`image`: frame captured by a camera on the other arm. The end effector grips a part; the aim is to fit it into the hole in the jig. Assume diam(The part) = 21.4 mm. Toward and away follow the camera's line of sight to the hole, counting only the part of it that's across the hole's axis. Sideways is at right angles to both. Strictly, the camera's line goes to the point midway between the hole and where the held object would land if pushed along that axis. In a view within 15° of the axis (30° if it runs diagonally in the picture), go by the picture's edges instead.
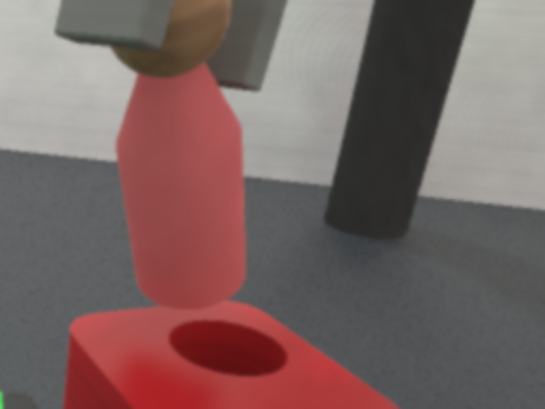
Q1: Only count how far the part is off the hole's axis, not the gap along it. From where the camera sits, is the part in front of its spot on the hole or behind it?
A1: behind

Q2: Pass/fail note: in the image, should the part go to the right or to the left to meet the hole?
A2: To the right

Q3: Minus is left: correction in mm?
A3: 9.4 mm

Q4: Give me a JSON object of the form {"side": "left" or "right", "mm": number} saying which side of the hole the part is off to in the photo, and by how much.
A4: {"side": "left", "mm": 9.4}

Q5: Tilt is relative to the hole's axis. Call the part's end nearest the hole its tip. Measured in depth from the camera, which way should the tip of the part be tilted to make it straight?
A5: Toward the camera

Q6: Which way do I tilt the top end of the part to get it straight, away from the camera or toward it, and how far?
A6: Away from the camera, 22 degrees

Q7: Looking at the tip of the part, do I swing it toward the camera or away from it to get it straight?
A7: Toward

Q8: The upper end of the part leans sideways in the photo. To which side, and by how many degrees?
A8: Left, 10°

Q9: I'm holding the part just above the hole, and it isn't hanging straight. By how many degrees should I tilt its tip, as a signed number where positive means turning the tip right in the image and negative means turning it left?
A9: -10°
